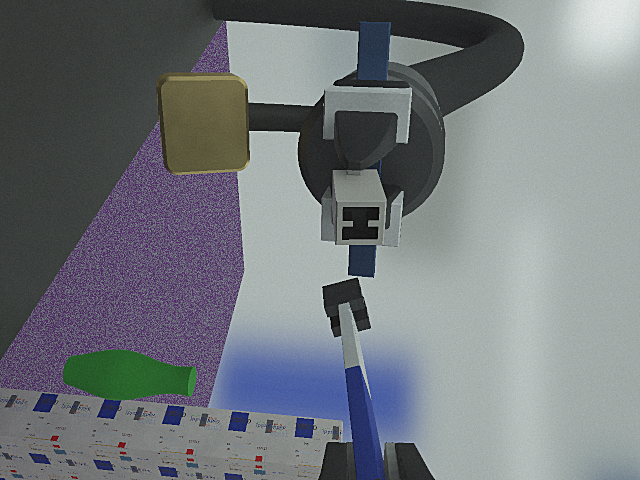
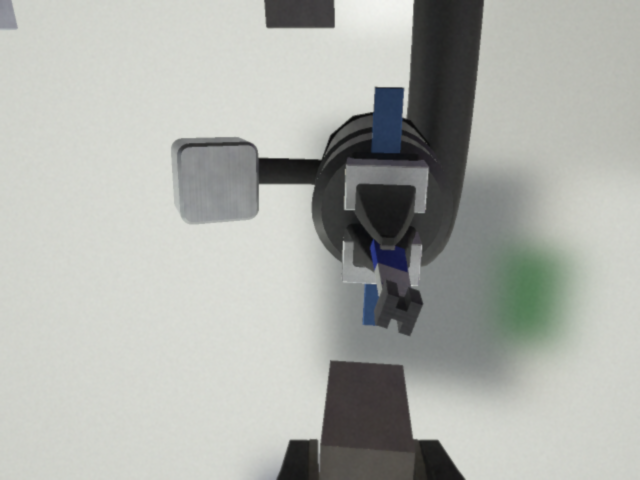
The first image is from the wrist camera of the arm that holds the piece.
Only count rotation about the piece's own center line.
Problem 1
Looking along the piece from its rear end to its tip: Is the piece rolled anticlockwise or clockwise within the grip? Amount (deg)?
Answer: 16.2 degrees anticlockwise
